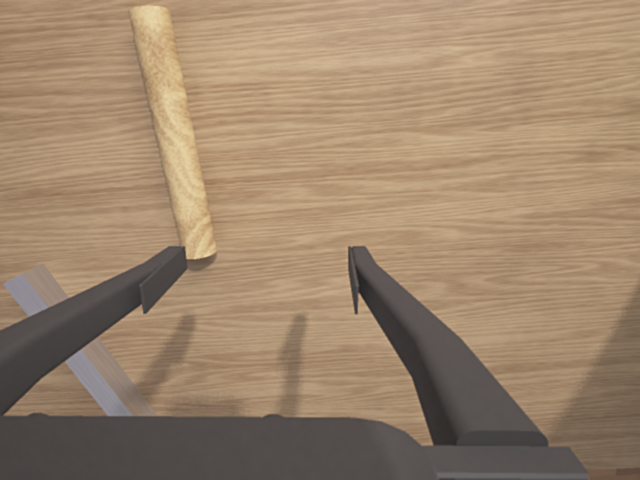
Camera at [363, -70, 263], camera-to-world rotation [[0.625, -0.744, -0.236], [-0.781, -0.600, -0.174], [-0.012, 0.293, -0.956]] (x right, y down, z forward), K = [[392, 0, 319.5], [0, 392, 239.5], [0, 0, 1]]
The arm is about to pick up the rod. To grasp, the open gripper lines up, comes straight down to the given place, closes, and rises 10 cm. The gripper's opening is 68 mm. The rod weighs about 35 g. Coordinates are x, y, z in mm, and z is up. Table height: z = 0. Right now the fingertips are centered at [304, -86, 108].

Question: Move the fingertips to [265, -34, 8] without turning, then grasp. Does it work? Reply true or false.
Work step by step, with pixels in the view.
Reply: Open fingertips: [140, 205] and [242, 205]
Their height above the table: 8 mm
Way in: clear.
The fingers overlap it by 14 mm from their tips.
Width at the pads: 23 mm
Once gripped, the pads press on it about 5° from head-on.
Weight: about 35 g
Center of mass: [177, 142], 40 mm horizontally from the middle of where it's gripped
The pads can hold that.
Answer: true
